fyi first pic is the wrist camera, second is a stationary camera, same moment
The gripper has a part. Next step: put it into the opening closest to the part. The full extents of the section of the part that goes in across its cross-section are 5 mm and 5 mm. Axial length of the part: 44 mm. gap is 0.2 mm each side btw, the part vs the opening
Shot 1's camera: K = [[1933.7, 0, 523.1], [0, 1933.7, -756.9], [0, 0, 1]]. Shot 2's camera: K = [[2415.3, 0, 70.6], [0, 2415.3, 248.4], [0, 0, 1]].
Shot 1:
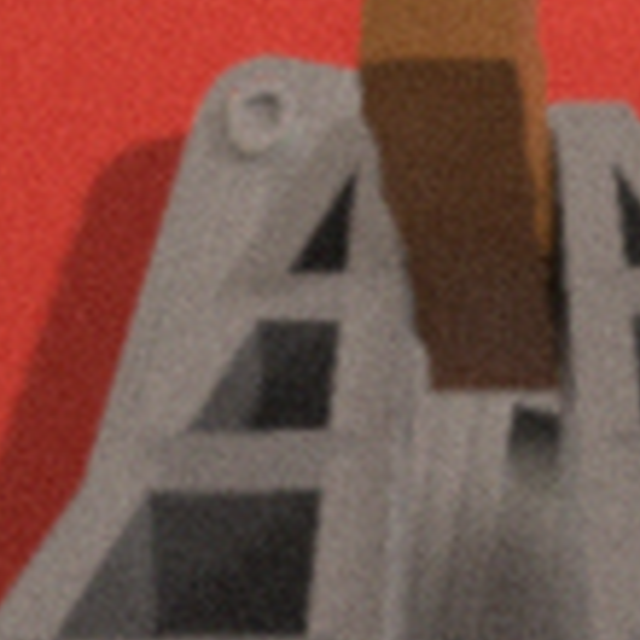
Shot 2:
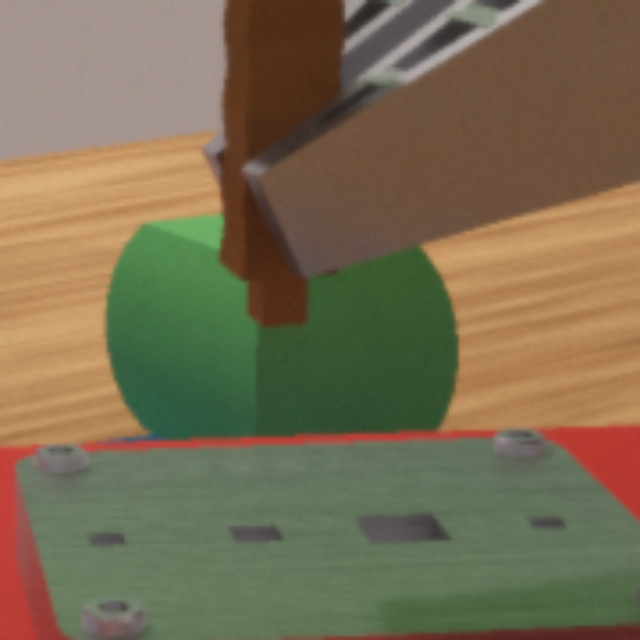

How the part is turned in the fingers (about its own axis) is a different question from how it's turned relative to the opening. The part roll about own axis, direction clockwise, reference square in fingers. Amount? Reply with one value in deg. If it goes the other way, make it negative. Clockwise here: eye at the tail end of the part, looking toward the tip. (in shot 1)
2
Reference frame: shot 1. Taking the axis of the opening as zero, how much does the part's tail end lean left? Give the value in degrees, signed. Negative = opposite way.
4
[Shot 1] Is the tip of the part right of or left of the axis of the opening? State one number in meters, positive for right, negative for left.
-0.0029
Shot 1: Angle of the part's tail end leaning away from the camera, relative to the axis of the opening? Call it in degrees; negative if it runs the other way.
1
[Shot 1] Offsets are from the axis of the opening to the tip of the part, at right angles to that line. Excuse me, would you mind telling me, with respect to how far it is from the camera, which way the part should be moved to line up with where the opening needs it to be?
Farther from the camera
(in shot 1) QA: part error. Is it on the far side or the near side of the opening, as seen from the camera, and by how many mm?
Near side, 1.0 mm
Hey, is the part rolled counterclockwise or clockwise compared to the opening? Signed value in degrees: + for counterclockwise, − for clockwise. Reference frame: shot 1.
9
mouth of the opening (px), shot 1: (542, 452)
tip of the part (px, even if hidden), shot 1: (503, 331)
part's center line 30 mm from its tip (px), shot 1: (465, 101)
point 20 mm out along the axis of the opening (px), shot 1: (549, 345)
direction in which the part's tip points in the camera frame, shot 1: [0.06, 0.76, 0.65]
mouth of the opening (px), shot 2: (255, 533)
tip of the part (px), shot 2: (276, 319)
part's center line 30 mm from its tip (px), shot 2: (283, 41)
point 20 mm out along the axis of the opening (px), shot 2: (258, 356)
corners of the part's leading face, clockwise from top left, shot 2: (246, 314), (290, 310), (306, 324), (262, 328)
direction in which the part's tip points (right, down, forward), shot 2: [0.00, 0.96, 0.28]
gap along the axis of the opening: 0.0248 m
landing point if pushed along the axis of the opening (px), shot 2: (272, 541)
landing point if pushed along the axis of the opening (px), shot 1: (501, 466)
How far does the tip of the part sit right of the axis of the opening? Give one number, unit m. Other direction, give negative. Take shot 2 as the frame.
0.0019
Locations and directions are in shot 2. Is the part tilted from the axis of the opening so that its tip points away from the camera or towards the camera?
away
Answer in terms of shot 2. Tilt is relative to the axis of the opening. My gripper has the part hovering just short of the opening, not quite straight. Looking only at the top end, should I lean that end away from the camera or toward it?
Away from the camera.
